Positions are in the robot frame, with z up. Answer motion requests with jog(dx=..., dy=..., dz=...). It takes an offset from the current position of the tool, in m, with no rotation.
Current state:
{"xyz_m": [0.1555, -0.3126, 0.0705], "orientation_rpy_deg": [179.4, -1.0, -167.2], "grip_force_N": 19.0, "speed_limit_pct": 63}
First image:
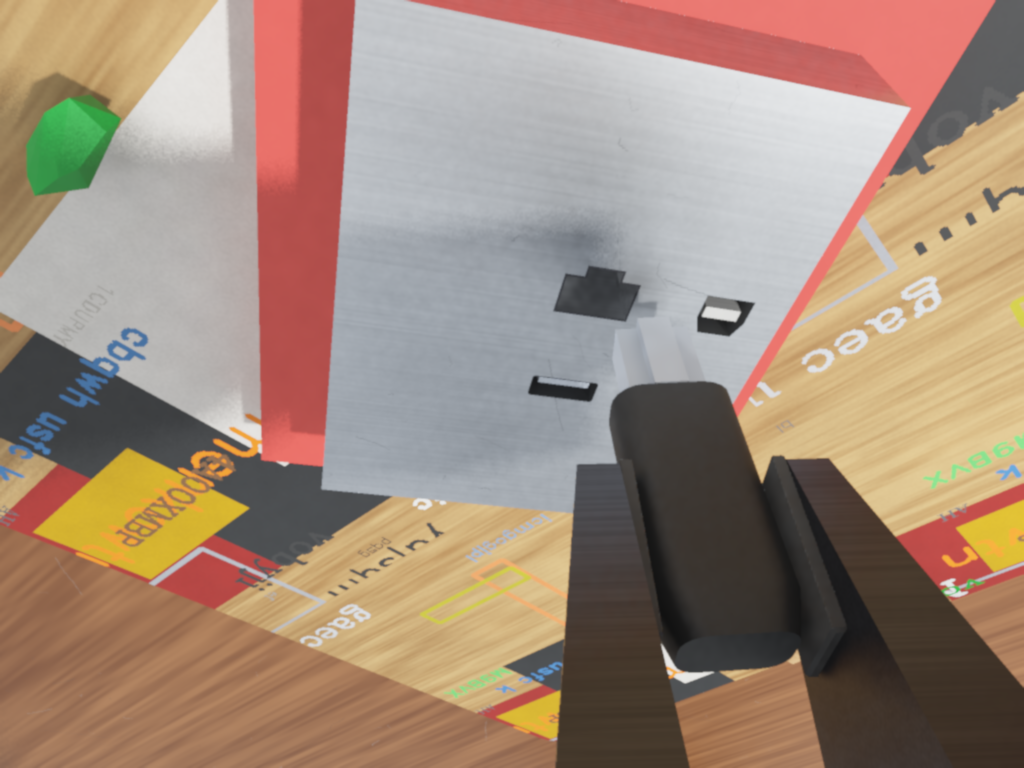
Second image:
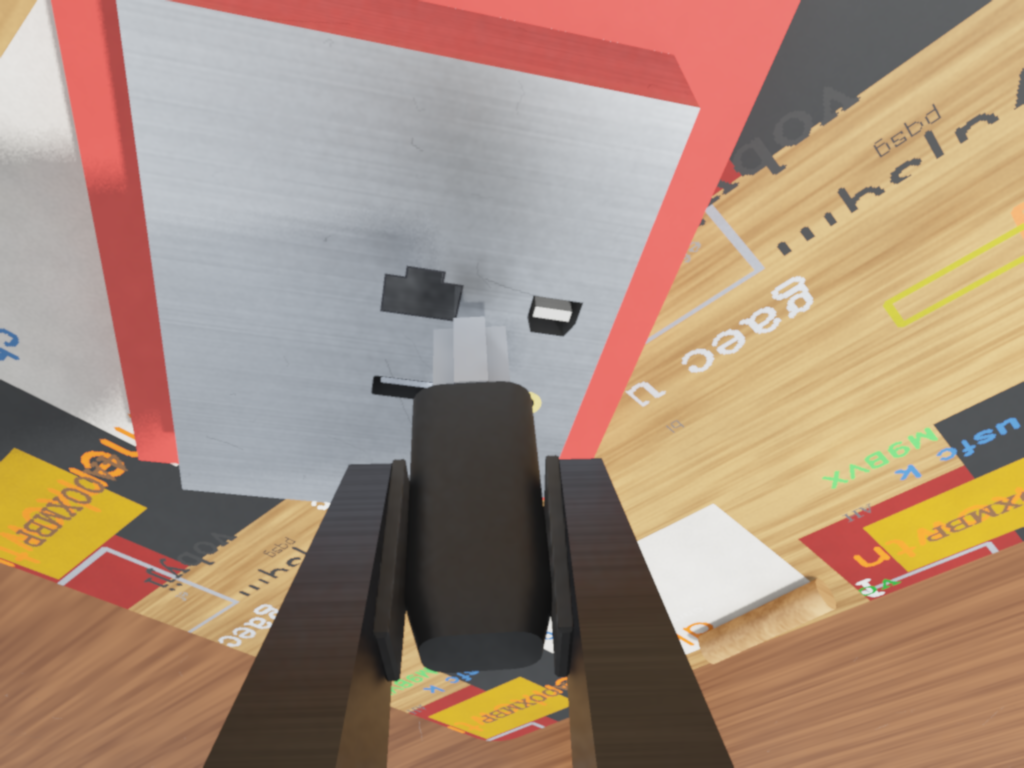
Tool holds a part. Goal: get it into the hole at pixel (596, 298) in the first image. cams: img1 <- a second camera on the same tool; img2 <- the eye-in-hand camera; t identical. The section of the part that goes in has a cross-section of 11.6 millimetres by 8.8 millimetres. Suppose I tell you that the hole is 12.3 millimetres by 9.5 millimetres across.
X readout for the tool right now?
0.1555

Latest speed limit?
63%
